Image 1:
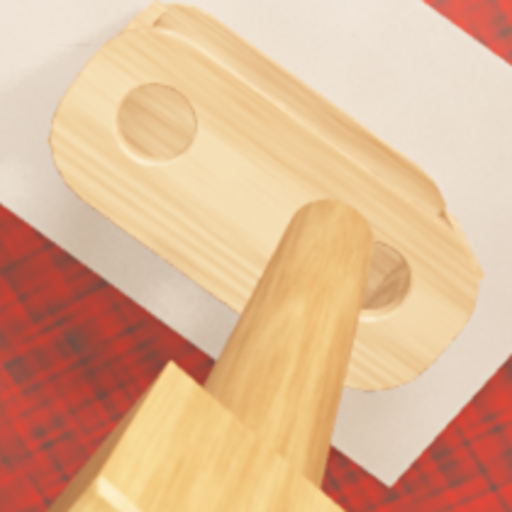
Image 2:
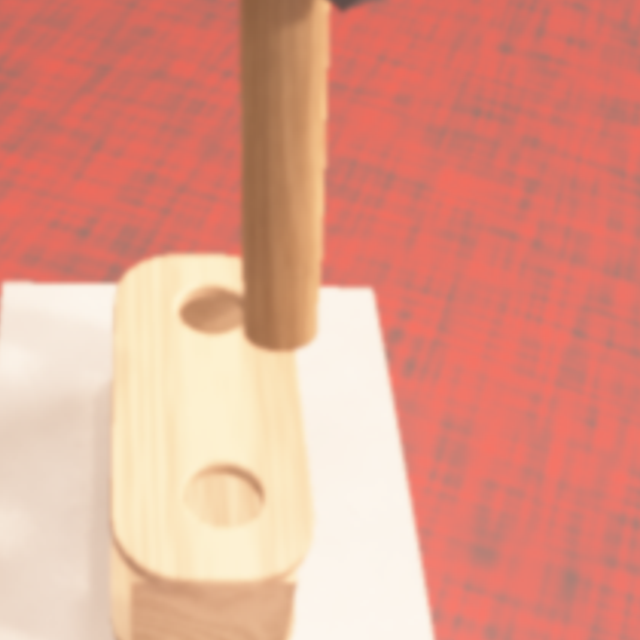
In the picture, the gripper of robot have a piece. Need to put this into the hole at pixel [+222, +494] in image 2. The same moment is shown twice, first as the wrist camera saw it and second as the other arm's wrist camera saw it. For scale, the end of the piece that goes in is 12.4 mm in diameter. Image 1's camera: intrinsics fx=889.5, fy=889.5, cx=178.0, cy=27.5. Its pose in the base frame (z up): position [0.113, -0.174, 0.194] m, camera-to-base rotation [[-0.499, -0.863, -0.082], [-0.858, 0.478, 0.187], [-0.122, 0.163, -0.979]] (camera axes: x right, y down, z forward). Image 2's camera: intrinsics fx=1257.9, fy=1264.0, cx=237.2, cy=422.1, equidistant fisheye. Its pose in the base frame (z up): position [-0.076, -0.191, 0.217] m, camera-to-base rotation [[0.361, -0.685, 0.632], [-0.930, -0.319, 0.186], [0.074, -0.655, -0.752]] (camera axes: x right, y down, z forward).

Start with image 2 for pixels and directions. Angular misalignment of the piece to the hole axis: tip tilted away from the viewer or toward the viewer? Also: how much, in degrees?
Toward, 8°
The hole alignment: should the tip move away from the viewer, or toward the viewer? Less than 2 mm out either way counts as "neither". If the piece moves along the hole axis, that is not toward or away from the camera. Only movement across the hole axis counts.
Toward
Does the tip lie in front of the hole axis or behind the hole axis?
Behind
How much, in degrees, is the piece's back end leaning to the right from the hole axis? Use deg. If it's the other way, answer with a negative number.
-6
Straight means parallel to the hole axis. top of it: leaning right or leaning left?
left
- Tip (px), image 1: (329, 241)
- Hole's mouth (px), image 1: (369, 281)
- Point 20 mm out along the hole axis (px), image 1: (381, 342)
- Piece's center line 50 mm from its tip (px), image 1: (255, 443)
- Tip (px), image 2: (280, 329)
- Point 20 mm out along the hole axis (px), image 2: (231, 415)
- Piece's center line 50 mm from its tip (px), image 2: (283, 42)
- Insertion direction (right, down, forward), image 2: [-0.07, 0.65, 0.75]
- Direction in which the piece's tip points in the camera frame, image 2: [0.01, 0.77, 0.64]
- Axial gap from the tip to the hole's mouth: 23 mm
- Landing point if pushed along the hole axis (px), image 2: (267, 422)
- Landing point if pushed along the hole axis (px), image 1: (323, 186)
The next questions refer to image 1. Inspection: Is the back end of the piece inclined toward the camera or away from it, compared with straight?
The back end is inclined 4° toward the camera.
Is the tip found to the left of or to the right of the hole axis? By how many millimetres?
Left, 5 mm
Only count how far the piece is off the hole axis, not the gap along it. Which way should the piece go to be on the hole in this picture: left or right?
right
